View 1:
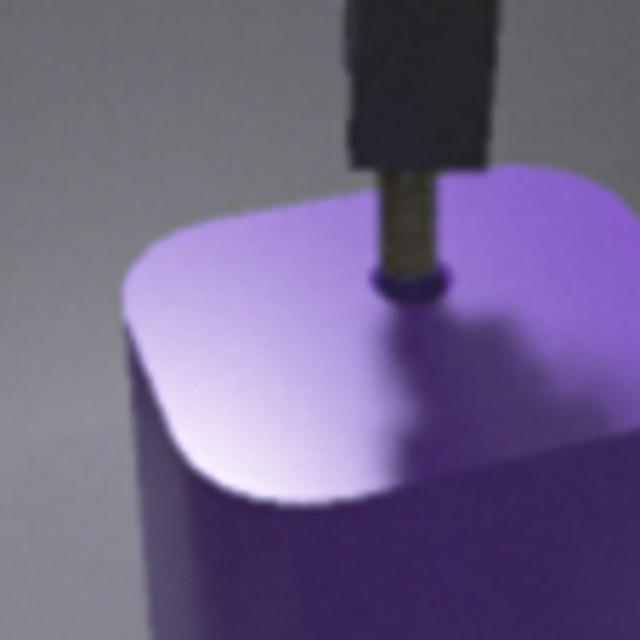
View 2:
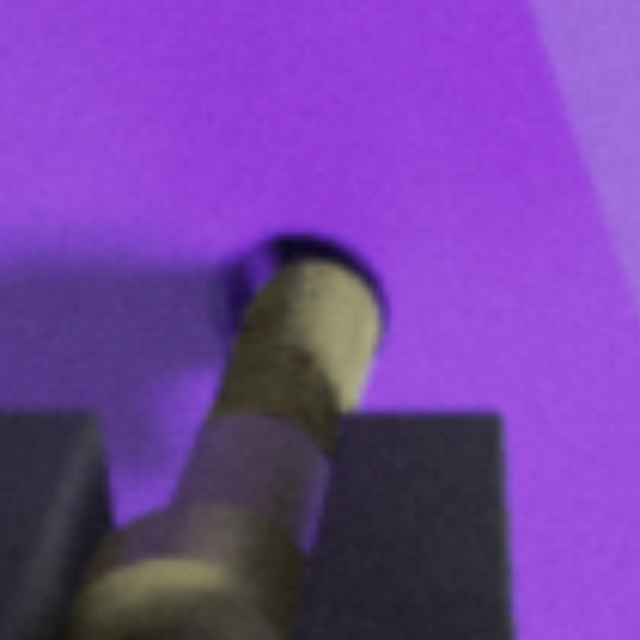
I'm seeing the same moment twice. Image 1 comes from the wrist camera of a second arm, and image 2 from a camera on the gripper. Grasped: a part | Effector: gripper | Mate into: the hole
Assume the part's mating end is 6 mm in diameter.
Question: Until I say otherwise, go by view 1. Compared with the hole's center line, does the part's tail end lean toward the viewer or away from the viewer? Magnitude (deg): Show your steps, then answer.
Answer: Leading end at (408, 259)
10 mm back along its center line: (406, 175)
If it were straight, that would be at (408, 173)
The difference has a component of 1.9 px toward the viewer
At about 6.3 px/mm, that's 1.9 / 6.3 = 0.3 mm
Its tail end leans asin(0.3 / 10) = 2° that way, so its leading end points away from the viewer
Final answer: 2 degrees toward
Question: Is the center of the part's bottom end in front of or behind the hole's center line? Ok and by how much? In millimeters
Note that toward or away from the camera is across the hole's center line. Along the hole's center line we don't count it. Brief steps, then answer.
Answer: View 1: leading end at (408, 259), hole at (411, 279)
View 2: leading end at (316, 319), hole at (299, 309)
Let g be the gap along the axis, d the offset away from view 1's camera, and s the offset to the right in view 1
s ≈ -0.3 mm
In view 1 it looks 1.9 mm out along the axis: 0.79 g + 0.61 d = 1.9
In view 2 it looks 0.9 mm across the axis (right is positive): 0.95 d + 0.3 s = 0.9
Solving: g = 1.6 mm, d = 1.0 mm
Final answer: 1.0 mm behind
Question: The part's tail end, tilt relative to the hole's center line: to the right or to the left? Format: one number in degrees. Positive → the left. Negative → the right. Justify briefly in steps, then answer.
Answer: Leading end at (408, 259)
10 mm back along its center line: (406, 175)
If it were straight, that would be at (408, 173)
The difference has a component of 1.6 px to the left
At about 10.85 px/mm, that's 1.6 / 10.85 = 0.1 mm
Its tail end leans asin(0.1 / 10) = 1° that way, so its leading end points to the right
Final answer: 1
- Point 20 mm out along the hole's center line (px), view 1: (412, 104)
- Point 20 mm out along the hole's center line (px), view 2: (228, 544)
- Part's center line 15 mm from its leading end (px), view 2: (255, 487)
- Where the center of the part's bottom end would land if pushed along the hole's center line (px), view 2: (321, 303)
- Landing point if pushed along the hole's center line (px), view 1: (408, 272)
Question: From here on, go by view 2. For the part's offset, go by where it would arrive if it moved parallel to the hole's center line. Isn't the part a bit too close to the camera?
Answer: Yes
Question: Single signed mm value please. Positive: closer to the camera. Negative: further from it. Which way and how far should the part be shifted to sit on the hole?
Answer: -0.6
